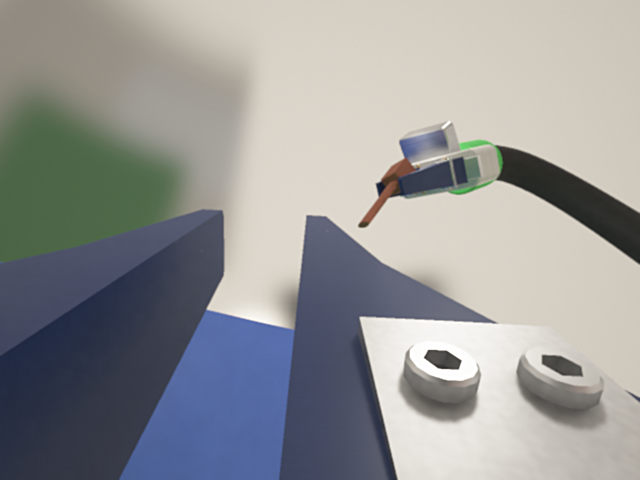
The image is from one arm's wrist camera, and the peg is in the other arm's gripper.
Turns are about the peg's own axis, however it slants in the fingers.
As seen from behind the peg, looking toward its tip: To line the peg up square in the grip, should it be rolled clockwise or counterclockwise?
counterclockwise
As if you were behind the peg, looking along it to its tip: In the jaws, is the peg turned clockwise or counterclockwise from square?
clockwise
